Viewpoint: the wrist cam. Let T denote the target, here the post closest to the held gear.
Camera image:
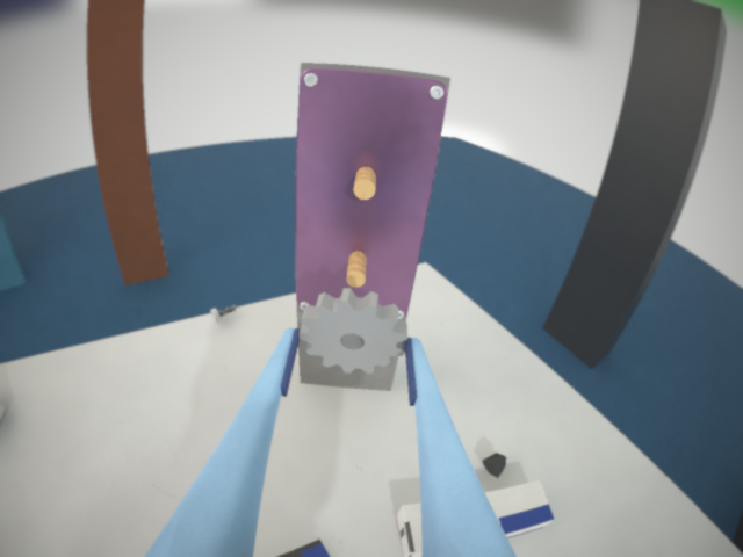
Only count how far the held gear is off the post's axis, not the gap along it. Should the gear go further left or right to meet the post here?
left
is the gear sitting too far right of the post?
yes
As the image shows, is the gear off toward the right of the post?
Yes
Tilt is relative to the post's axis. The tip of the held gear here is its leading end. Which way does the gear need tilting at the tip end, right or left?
Left
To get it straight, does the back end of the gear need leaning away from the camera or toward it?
Toward the camera
